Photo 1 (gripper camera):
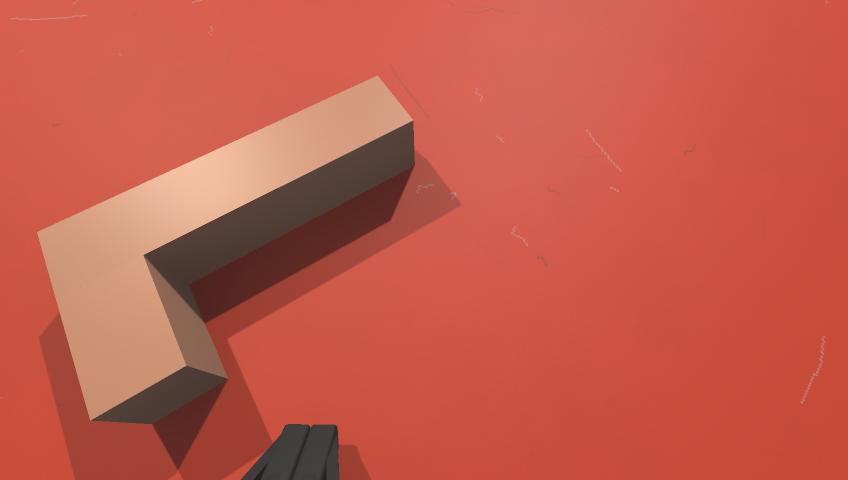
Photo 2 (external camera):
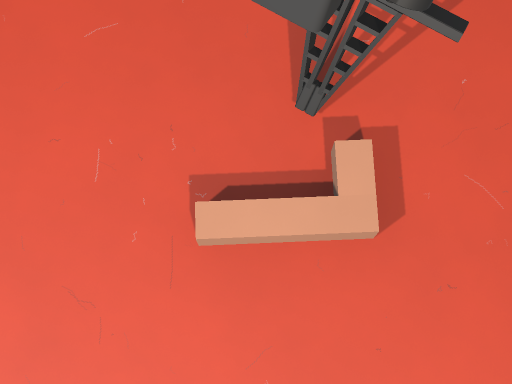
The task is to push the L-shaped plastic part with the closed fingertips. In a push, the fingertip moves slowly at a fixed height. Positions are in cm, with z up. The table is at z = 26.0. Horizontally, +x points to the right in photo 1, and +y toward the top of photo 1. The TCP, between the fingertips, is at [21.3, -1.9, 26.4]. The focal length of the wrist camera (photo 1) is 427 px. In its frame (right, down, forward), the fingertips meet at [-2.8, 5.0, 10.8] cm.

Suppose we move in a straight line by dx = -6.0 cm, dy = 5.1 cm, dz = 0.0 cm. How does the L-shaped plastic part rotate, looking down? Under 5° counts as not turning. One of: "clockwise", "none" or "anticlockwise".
clockwise

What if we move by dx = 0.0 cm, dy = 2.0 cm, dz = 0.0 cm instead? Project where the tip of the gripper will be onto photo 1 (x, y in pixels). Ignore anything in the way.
[320, 354]
